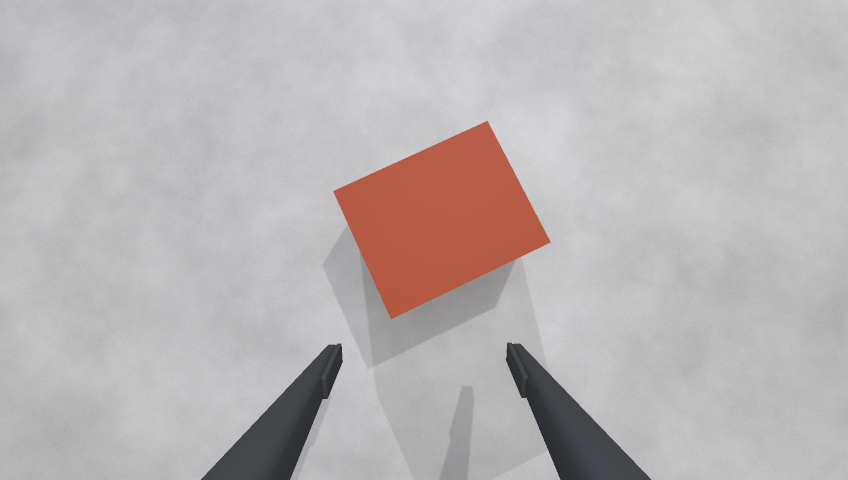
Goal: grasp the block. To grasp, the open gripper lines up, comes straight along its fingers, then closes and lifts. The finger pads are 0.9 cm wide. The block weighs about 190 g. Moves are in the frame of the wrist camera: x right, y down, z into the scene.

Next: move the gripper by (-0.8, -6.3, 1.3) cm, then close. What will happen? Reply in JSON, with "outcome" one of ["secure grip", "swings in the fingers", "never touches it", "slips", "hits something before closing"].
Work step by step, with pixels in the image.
Open fingertips: (333, 206) and (482, 206)
Their height above the table: 3.5 cm
Way in: a finger hits the block at (490, 219).
Answer: {"outcome": "hits something before closing"}

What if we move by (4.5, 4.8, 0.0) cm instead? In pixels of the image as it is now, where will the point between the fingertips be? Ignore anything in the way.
(528, 463)

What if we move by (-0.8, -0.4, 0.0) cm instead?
(406, 343)

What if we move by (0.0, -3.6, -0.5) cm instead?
(424, 269)
